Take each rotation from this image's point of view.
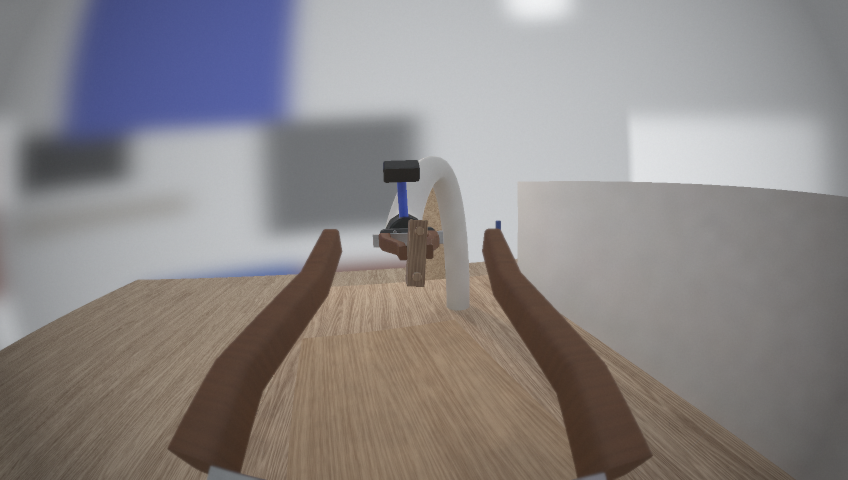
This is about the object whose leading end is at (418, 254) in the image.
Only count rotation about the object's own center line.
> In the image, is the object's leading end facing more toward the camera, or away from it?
toward
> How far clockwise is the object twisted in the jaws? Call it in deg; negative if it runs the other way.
5.8
